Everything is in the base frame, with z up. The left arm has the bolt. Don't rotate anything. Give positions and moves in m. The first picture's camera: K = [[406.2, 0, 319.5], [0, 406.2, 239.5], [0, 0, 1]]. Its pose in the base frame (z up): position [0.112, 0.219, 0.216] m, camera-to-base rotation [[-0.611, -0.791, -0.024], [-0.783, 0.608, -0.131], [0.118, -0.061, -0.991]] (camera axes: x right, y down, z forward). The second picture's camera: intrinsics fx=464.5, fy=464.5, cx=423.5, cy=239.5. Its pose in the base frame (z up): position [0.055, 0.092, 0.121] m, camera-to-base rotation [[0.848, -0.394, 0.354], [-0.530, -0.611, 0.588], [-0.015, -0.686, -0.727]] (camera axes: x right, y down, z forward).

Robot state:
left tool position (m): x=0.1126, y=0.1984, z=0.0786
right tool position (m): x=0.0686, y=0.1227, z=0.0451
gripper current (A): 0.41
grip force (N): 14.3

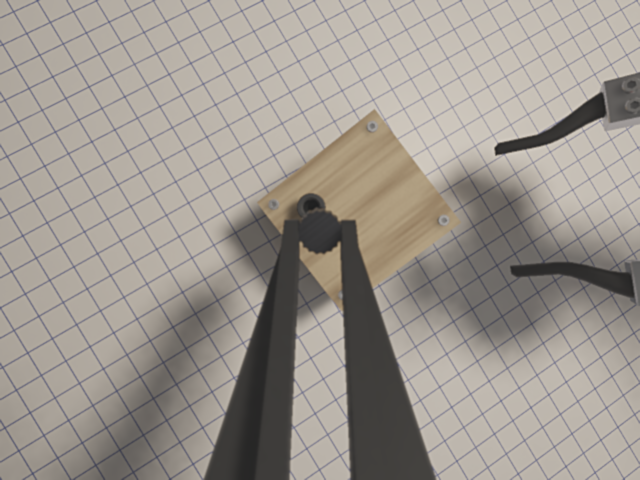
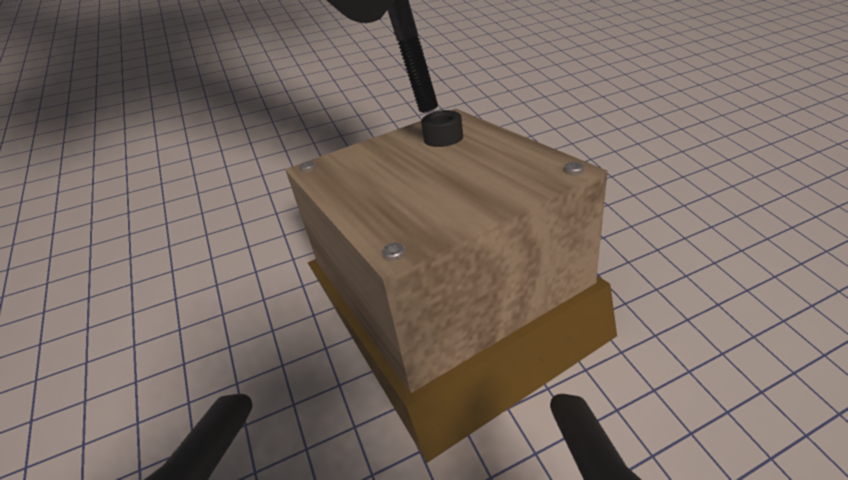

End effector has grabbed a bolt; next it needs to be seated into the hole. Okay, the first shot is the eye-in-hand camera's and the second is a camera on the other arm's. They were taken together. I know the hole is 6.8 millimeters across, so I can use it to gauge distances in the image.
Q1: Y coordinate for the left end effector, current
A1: 0.1984 m
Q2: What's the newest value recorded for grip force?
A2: 14.3 N
